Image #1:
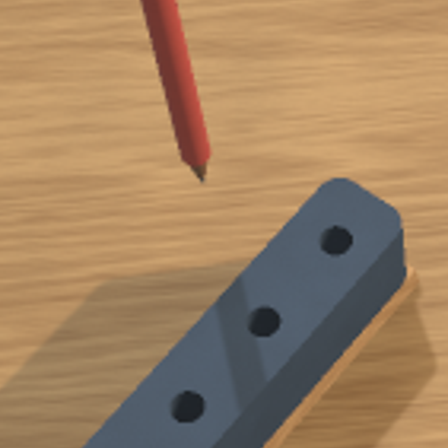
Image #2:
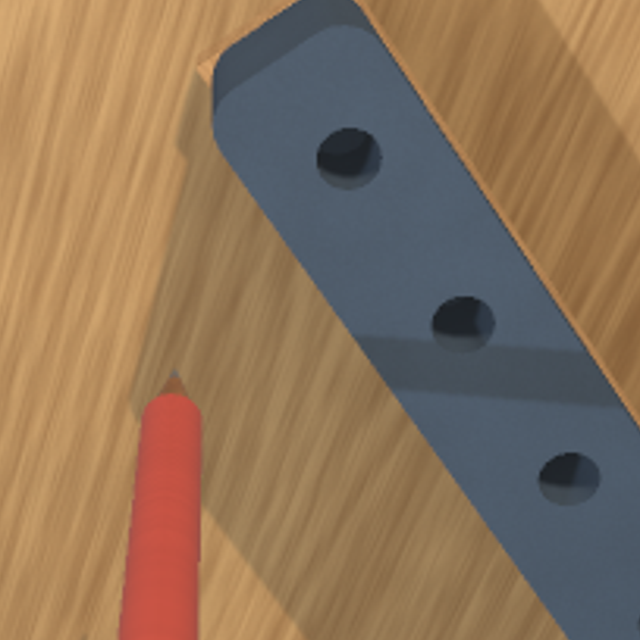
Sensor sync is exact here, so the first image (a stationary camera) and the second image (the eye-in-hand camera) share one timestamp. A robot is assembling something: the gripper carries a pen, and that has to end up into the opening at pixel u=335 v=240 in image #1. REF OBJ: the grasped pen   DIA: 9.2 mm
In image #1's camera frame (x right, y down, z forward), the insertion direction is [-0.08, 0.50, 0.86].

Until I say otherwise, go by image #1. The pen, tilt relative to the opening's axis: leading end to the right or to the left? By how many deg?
0 degrees
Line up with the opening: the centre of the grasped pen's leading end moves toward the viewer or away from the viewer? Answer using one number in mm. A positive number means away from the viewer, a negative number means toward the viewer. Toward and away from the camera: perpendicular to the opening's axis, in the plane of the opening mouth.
-23.7
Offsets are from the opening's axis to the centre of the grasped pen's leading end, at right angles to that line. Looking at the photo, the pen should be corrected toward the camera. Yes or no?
Yes
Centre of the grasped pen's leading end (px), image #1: [202, 182]
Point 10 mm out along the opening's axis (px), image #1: [333, 225]
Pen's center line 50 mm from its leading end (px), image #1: [181, 94]
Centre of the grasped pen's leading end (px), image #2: [174, 372]
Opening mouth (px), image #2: [349, 159]
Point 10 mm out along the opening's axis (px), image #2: [355, 177]
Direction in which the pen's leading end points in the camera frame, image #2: [0.08, -0.33, 0.94]
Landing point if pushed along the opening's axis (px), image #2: [176, 347]
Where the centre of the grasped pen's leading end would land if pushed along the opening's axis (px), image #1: [206, 198]
